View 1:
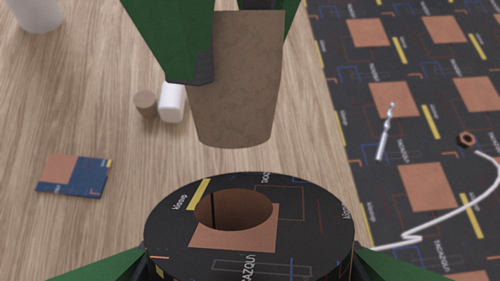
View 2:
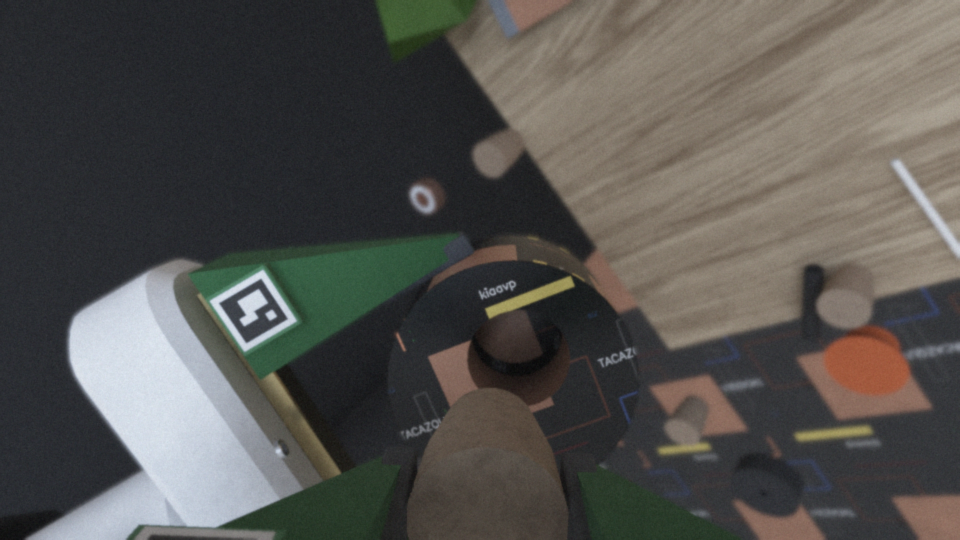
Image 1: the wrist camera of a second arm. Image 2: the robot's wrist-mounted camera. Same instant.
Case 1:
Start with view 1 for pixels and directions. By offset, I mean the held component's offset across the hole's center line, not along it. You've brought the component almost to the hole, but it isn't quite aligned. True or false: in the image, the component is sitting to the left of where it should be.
False
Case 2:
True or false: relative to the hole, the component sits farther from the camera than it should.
False
